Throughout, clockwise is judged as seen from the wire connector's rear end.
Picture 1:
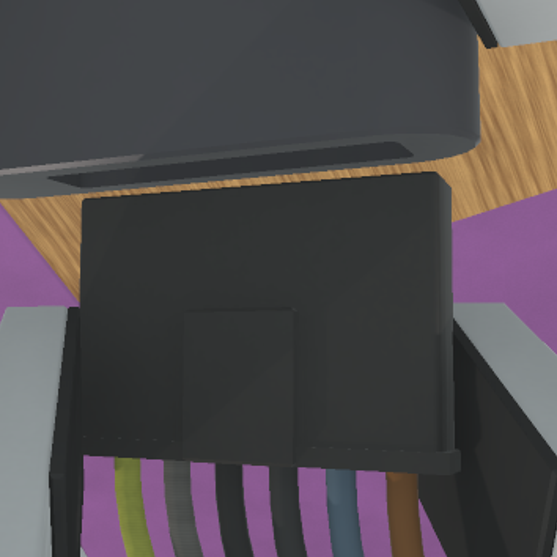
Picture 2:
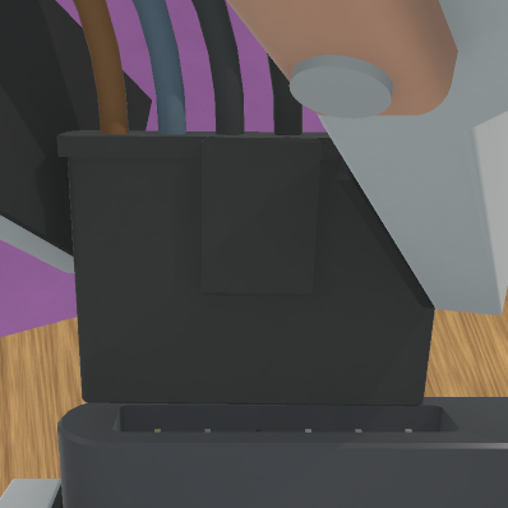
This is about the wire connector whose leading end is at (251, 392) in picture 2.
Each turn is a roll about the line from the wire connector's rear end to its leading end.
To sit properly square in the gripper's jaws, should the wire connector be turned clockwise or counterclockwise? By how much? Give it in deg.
Clockwise, 27°
